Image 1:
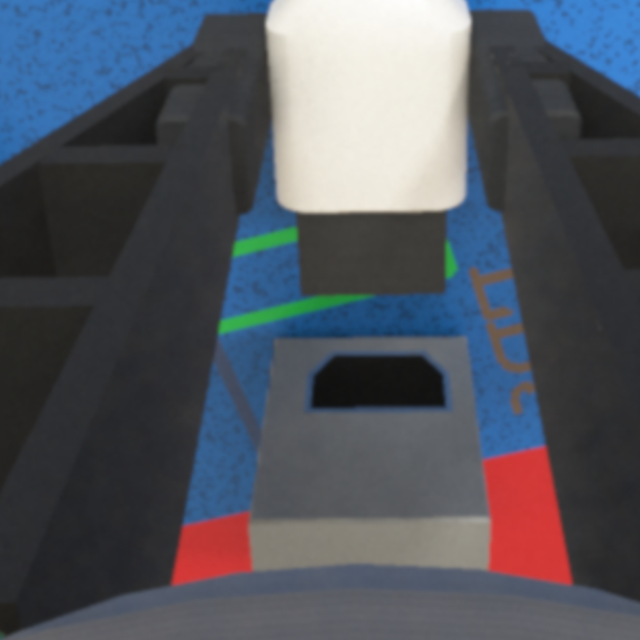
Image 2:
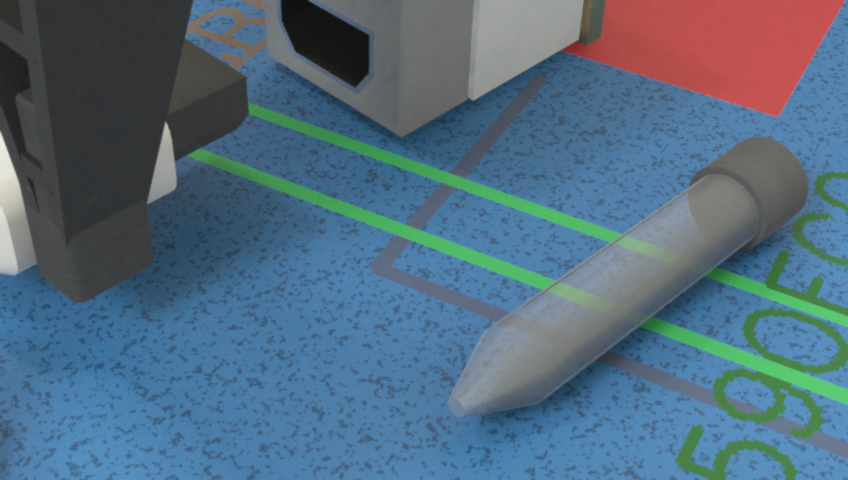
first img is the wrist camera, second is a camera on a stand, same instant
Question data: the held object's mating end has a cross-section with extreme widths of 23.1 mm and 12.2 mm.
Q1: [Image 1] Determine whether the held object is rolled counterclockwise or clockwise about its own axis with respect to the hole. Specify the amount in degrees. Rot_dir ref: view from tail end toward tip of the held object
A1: 0°
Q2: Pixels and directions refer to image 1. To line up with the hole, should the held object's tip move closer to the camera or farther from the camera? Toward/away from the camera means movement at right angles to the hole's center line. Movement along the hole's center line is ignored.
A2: farther
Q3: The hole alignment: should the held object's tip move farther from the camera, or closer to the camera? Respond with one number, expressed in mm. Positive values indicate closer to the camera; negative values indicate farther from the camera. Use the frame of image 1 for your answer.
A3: -4.3
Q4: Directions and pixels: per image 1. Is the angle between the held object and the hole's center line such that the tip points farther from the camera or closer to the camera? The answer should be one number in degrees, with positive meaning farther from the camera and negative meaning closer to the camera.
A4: 0
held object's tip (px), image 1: (372, 271)
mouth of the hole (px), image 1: (378, 380)
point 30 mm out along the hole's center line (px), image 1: (376, 243)
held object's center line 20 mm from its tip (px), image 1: (371, 167)
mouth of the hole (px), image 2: (324, 39)
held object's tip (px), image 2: (205, 78)
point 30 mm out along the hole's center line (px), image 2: (193, 104)
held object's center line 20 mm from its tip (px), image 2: (106, 126)
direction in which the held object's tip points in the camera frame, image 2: [0.70, -0.45, 0.56]
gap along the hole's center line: 27.5 mm
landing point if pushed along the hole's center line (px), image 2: (326, 20)
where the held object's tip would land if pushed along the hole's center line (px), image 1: (374, 398)
